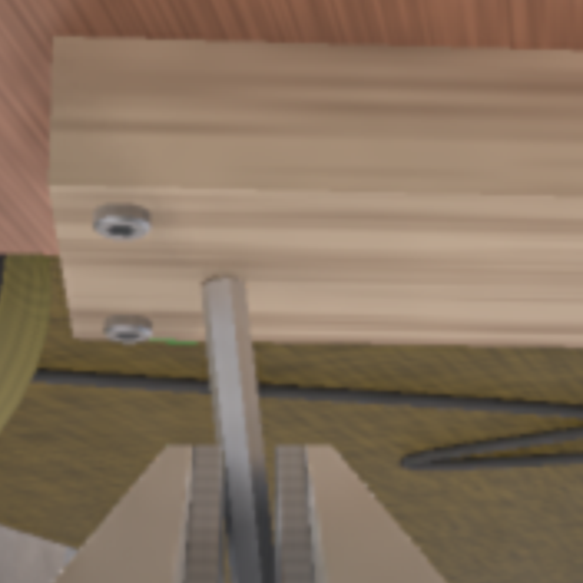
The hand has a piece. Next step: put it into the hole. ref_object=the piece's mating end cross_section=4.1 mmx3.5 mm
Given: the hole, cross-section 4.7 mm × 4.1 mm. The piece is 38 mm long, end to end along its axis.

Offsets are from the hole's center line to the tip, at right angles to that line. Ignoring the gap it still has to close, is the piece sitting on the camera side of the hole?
Yes

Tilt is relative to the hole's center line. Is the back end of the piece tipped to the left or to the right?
right

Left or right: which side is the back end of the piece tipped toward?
Right

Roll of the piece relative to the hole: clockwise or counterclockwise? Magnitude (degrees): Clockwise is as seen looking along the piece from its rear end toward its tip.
Can't tell exactly from this view: somewhere between 5 deg clockwise and 29 deg counterclockwise. I'd look again from closer, or from another side.

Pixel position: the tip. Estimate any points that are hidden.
(222, 283)

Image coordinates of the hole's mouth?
(223, 285)

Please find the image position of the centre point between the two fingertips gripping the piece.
(249, 507)

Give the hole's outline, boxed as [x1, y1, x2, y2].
[199, 277, 248, 293]

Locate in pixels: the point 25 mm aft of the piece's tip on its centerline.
(252, 561)

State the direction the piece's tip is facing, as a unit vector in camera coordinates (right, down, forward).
[-0.10, -0.97, 0.23]

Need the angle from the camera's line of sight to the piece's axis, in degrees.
70 deg

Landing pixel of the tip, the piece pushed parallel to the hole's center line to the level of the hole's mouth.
(222, 273)
